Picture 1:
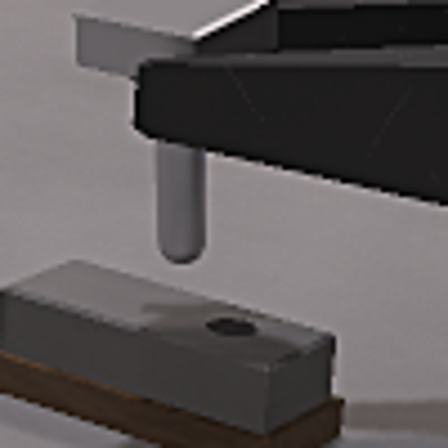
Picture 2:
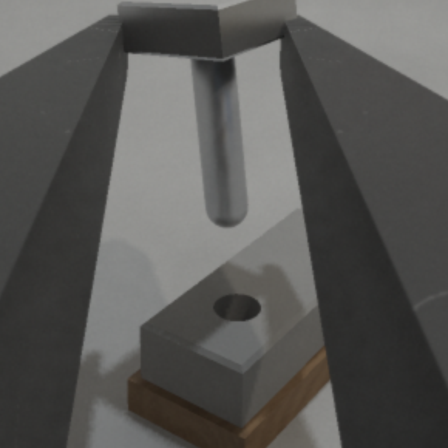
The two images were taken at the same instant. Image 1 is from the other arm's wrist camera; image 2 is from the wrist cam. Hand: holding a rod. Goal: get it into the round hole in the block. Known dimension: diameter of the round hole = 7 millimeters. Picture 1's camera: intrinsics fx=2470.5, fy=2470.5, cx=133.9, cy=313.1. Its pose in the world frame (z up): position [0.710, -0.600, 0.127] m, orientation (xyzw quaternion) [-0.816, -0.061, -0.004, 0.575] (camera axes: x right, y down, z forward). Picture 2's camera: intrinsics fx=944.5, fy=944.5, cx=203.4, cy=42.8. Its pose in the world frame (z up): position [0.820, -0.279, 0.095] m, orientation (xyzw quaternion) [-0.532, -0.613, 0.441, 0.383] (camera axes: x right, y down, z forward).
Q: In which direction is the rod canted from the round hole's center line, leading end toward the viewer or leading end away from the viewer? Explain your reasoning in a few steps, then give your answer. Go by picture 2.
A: If it were straight, the rod would be seen about 61° from end-on
It's seen about 67° from end-on
Its back end leans 67 - 61 = 6° away from the viewer, so its leading end points toward the viewer
So: Toward
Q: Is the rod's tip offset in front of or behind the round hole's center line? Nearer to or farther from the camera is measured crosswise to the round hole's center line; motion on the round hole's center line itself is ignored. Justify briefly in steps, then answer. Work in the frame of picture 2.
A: Picture 2: leading end at [228, 226], round hole at [237, 307]
Picture 1: leading end at [182, 262], round hole at [232, 327]
Let g be the gap along the axis, d the offset away from picture 2's camera, and s the offset to the right in picture 2
s ≈ -1.4 mm
In picture 2 it looks 11.7 mm out along the axis: 0.83 g + 0.56 d = 11.7
In picture 1 it looks -7.3 mm across the axis (right is positive): -1.0 d - 0.08 s = -7.3
Solving: g = 9.1 mm, d = 7.4 mm
So: Behind
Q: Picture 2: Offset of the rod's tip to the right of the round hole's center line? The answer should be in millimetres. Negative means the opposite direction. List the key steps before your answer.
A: Leading end at [228, 226], round hole at [237, 307]
Gap along the axis ≈ 9.1 mm
Pushed straight in, it lands at [228, 278]
Its miss has a component of 9.5 px to the left
Scale that way ≈ 6.7 px/mm
Offset = 9.5 / 6.7 = 1.4 mm
So: -1.4
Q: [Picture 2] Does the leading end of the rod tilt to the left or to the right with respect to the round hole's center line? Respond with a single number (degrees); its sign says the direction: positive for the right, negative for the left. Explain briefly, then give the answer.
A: Leading end at [228, 226]
30 mm back along its center line: [210, 30]
If it were straight, that would be at [230, 35]
The difference has a component of 20.9 px to the left
At about 7.06 px/mm, that's 20.9 / 7.06 = 3.0 mm
Its back end leans asin(3.0 / 30) = 6° that way, so its leading end points to the right
So: 6
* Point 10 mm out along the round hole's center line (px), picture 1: [239, 256]
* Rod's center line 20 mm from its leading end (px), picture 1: [179, 119]
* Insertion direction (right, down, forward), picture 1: [-0.08, 0.94, 0.34]
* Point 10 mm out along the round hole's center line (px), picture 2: [238, 246]
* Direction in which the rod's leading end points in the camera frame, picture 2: [0.09, 0.97, 0.21]
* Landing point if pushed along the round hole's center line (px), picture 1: [176, 327]
